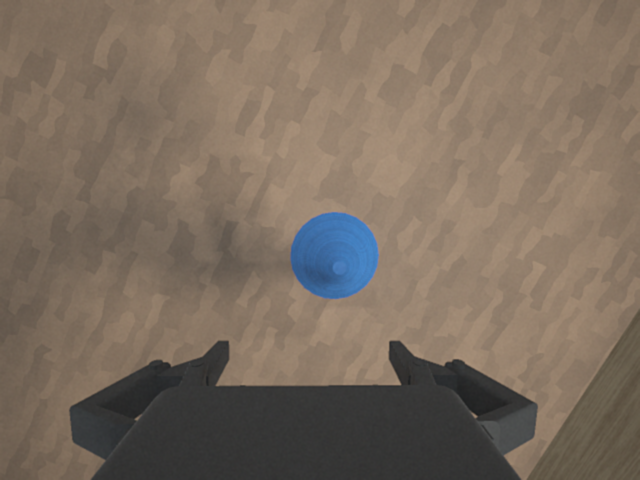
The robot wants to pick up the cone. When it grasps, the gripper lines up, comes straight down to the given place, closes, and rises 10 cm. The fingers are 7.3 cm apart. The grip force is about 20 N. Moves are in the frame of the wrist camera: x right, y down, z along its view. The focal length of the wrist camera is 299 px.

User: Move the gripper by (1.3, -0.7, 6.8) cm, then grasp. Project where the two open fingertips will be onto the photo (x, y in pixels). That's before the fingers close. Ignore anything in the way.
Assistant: (279, 303) and (385, 304)

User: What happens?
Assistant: The fingers miss it, and close on air.

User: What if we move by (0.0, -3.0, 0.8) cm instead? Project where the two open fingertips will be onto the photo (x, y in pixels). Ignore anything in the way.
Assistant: (234, 281) and (385, 281)
